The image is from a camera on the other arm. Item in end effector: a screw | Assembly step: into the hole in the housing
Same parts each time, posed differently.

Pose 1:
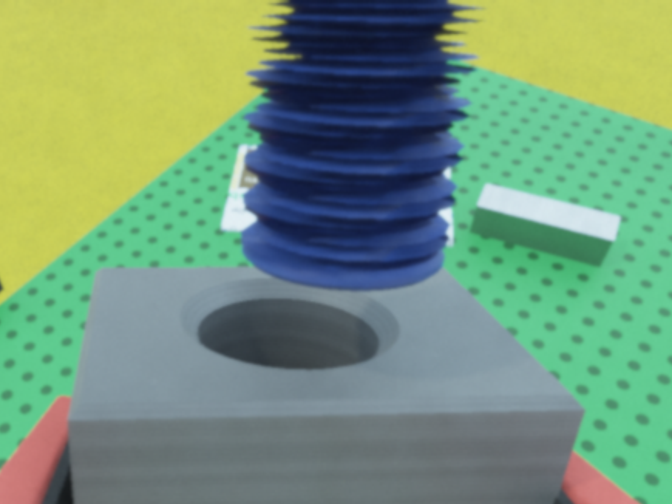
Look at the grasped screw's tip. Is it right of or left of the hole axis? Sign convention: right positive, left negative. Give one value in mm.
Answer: 4.7

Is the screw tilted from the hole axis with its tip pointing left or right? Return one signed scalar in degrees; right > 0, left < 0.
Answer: 0.7

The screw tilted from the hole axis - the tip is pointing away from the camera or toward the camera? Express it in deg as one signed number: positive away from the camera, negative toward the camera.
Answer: -1.2

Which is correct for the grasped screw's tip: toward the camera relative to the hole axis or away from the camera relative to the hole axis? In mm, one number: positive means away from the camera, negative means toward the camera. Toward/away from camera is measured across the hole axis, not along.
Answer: -8.6
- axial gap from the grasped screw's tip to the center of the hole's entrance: 10.6 mm

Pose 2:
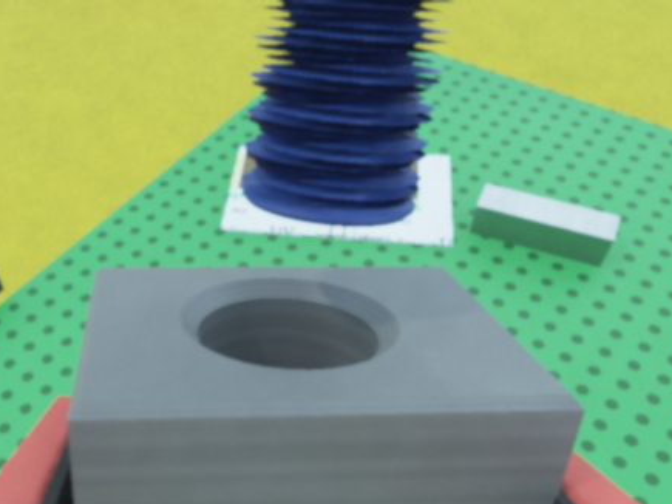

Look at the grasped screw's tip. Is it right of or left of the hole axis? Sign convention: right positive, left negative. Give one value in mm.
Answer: 3.1

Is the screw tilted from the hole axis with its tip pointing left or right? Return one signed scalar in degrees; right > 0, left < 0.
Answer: -2.3

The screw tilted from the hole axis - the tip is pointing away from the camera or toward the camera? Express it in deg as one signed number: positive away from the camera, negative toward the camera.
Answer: -1.3

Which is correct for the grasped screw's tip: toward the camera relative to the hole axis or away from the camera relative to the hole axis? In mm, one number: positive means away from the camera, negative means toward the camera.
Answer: 4.6
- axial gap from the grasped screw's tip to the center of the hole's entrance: 12.2 mm

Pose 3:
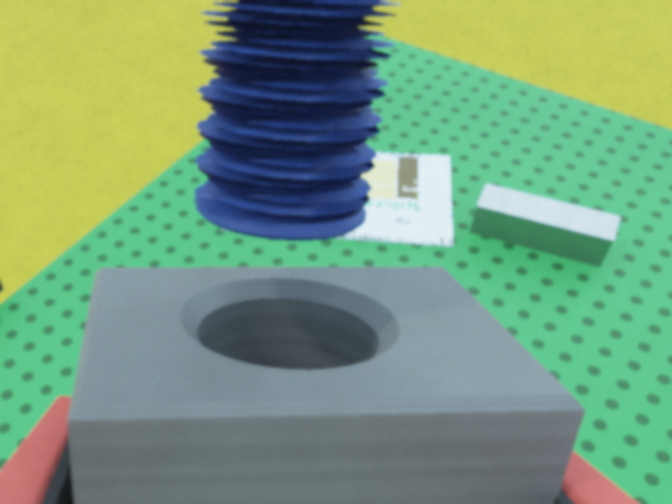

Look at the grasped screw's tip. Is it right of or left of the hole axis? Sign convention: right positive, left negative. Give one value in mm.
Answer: -1.9

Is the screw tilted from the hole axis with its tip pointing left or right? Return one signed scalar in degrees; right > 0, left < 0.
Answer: -1.6

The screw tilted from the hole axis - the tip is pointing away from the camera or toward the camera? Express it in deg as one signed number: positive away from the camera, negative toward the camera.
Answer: 0.5

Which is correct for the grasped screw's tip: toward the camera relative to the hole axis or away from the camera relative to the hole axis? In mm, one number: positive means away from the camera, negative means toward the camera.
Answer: 4.0
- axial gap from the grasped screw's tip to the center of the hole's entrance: 10.9 mm

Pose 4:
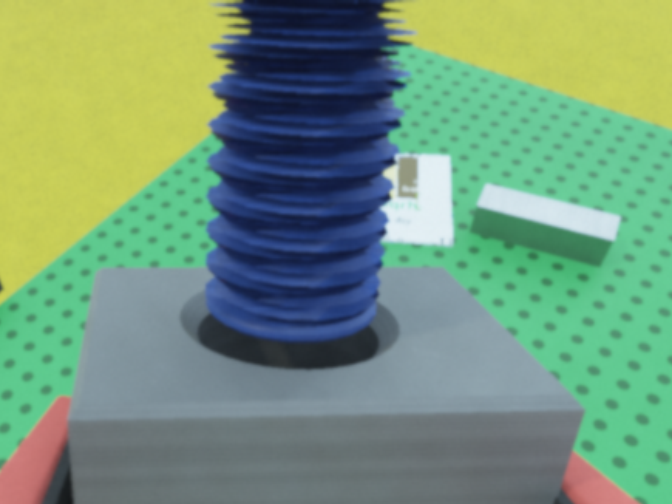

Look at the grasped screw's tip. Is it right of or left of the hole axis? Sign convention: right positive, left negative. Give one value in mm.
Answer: 0.0

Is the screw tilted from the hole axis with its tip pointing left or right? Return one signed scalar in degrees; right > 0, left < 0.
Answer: 0.0

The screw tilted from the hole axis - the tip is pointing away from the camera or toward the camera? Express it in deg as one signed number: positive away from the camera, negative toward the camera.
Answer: 0.0

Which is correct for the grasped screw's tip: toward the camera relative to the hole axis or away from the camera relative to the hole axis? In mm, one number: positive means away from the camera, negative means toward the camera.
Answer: 0.0
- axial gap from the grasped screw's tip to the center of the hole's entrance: 1.3 mm

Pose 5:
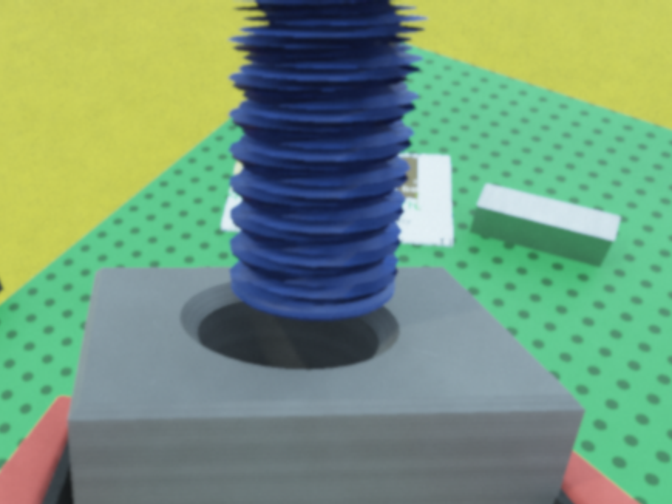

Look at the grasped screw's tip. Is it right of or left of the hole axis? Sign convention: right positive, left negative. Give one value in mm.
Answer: 2.3

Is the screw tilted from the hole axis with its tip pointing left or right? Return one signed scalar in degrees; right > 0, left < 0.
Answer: 2.0

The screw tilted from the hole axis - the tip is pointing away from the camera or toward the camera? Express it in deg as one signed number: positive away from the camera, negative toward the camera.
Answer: 1.1

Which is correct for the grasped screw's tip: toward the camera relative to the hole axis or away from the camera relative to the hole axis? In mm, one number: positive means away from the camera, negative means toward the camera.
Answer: 4.4
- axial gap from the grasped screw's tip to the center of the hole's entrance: 2.1 mm

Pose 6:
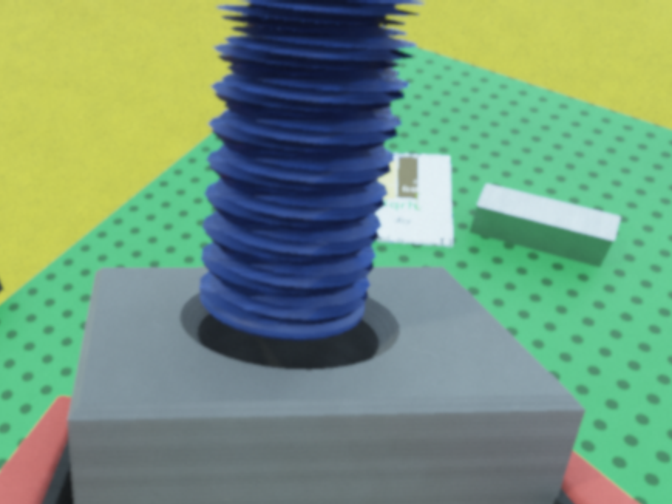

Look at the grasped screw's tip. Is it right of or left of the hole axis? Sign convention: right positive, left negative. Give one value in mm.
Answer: -1.0

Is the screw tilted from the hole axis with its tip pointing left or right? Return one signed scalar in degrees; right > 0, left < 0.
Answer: -2.7

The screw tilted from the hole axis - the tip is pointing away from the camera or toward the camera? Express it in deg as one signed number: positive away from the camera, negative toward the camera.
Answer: 1.3

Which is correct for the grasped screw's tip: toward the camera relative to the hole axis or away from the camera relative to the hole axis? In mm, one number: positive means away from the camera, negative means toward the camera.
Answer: 2.2
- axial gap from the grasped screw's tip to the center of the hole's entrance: 0.6 mm

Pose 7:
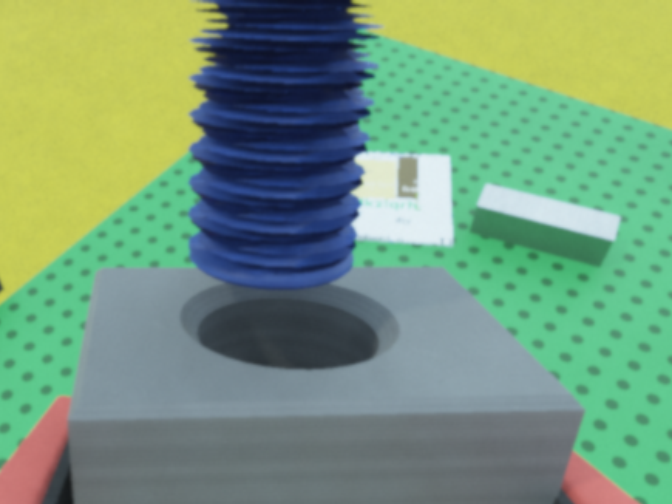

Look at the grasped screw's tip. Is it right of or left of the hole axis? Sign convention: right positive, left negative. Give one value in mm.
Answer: -2.6

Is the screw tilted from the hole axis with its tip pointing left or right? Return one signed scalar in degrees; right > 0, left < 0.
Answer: 0.0

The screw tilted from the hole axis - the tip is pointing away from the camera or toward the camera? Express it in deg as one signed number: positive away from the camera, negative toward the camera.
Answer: 0.0

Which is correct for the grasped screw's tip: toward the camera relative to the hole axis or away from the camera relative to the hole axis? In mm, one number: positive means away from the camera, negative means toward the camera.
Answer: 4.8
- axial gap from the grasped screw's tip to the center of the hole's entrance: 5.0 mm
